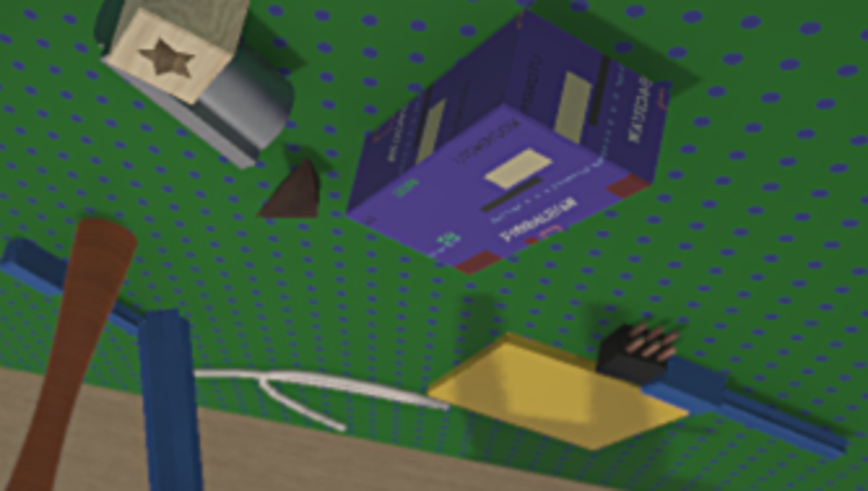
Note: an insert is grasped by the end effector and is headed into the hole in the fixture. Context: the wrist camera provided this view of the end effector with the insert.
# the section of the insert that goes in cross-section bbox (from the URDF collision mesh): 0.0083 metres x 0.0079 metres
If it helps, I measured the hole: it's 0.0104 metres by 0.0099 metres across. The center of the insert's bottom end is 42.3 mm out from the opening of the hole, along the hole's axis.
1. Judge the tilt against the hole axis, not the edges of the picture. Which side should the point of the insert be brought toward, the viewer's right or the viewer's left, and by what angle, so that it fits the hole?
The viewer's right, 19°

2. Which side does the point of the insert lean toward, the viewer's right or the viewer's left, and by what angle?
The viewer's left, 19°

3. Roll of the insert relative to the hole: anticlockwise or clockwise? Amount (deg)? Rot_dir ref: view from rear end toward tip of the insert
anticlockwise, 23°

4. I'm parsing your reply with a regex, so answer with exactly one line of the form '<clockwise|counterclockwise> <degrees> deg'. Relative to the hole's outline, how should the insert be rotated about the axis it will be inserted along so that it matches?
clockwise 23 deg

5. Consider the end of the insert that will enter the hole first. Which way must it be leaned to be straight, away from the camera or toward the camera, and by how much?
Toward the camera, 5°

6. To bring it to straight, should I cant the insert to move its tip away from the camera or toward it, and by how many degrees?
Tip toward the camera, 5°

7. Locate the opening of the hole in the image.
(167, 60)

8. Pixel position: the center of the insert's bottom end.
(162, 316)

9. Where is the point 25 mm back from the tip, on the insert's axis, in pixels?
(175, 469)

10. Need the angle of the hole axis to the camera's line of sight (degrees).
57°

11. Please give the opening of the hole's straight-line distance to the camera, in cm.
18.8 cm

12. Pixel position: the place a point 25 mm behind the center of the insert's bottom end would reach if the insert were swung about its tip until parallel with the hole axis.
(119, 466)

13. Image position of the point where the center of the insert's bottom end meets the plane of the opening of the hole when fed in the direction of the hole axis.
(230, 81)
